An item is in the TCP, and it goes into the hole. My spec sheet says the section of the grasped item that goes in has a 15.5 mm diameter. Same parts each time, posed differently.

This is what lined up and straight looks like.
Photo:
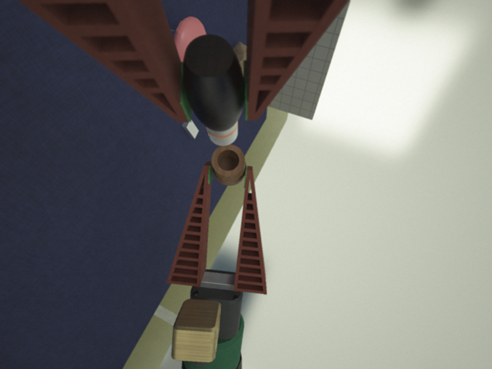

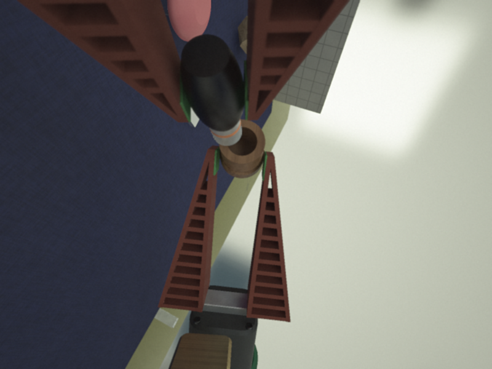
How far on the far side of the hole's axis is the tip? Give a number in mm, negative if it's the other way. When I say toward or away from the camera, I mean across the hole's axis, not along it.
+5.1
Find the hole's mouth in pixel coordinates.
x=242, y=141

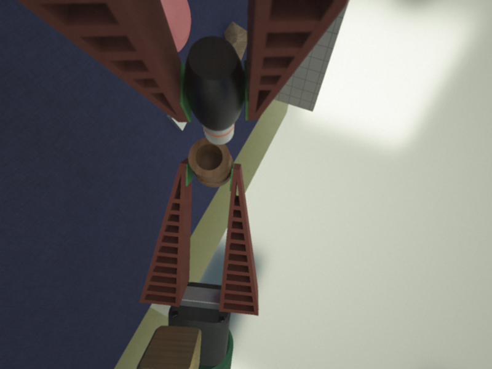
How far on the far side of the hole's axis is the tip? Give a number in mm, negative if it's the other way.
+6.5
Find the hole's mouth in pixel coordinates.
x=209, y=157

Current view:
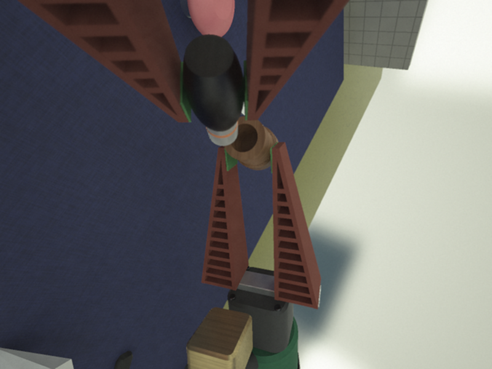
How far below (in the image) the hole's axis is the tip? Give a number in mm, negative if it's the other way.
-1.4
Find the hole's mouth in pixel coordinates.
x=243, y=137
